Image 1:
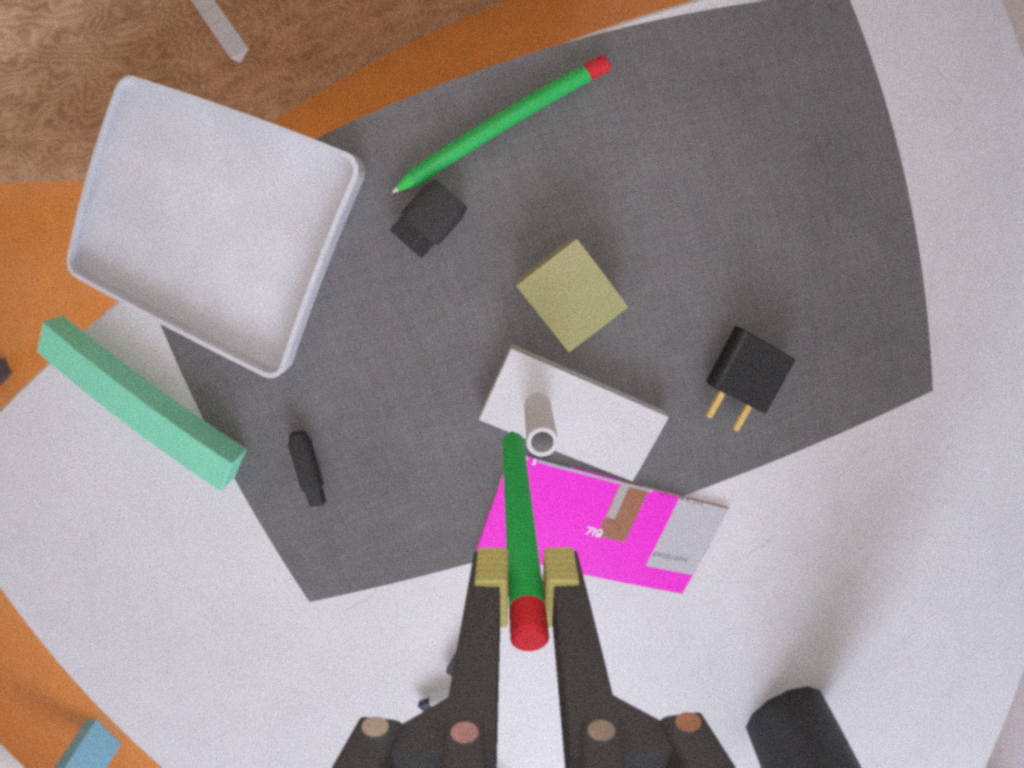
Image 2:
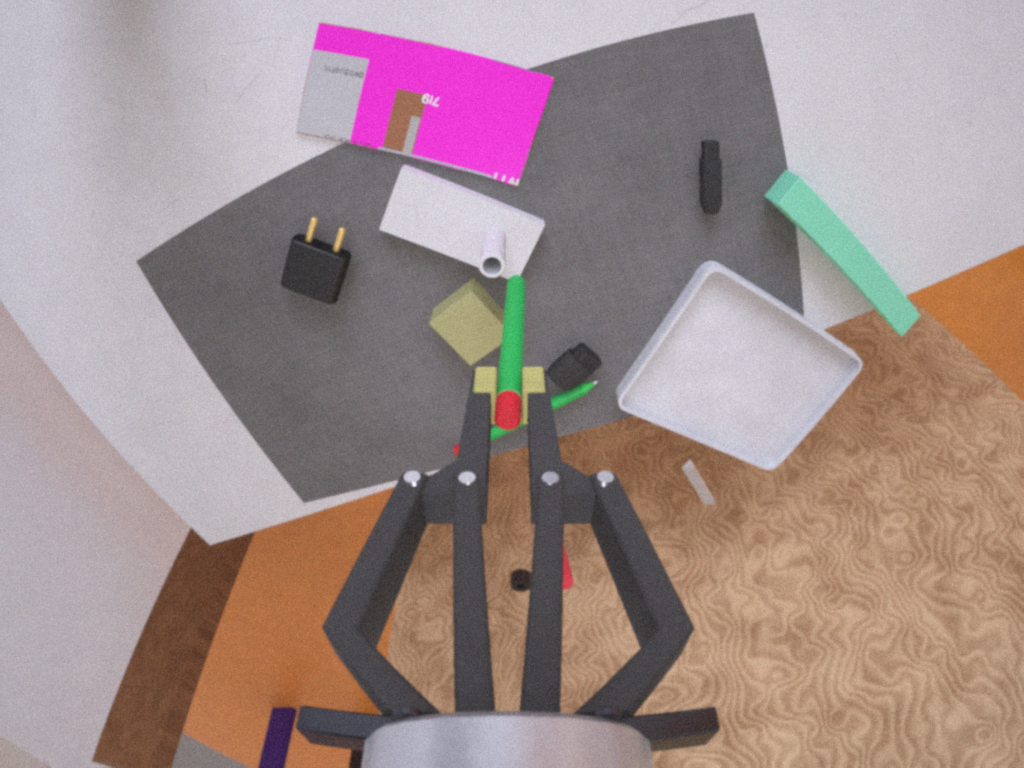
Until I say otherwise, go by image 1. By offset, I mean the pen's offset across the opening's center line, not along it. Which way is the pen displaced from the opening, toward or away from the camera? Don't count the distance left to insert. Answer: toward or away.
toward

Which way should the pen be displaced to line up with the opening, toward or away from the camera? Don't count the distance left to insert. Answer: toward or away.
away

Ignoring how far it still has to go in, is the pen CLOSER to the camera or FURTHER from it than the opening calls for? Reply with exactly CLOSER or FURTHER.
CLOSER

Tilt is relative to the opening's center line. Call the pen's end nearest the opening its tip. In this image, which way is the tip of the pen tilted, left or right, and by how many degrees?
Left, 2 degrees

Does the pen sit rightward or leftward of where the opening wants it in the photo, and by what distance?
Leftward, 12.4 mm

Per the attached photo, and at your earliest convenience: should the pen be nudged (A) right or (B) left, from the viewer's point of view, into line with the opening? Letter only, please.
A
